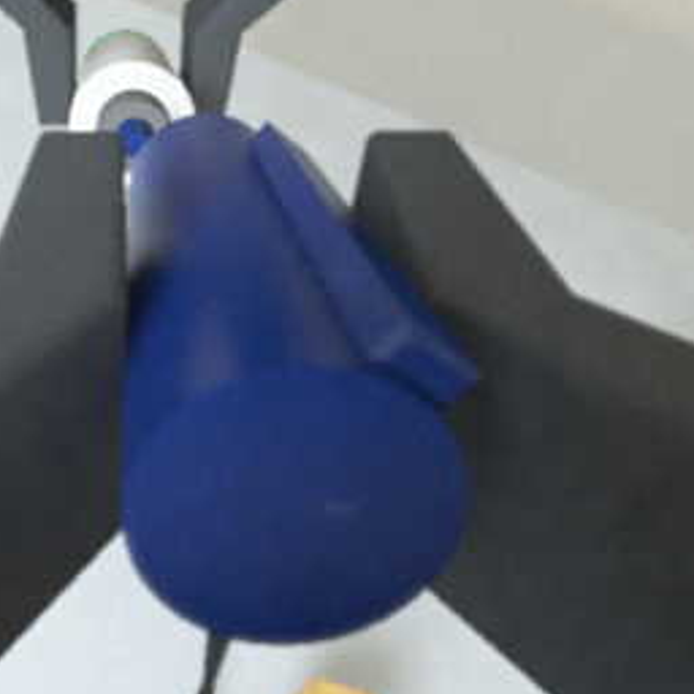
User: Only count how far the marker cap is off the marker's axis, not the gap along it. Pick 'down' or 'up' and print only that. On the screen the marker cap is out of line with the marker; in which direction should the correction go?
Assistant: down

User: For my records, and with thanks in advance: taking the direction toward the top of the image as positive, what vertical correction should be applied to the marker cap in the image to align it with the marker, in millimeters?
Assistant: -1.4 mm

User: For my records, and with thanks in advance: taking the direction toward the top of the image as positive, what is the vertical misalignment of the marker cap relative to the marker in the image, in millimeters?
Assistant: +1.4 mm

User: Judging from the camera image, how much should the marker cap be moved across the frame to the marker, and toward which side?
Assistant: 6.4 mm toward the left

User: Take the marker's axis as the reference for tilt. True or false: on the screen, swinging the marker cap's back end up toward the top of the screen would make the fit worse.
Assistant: False

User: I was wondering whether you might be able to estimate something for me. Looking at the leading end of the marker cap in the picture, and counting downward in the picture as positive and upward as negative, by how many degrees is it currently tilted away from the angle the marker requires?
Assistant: -2°

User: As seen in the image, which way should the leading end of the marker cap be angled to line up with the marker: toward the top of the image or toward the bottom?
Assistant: bottom

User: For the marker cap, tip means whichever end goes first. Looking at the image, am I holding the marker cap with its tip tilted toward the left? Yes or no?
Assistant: No
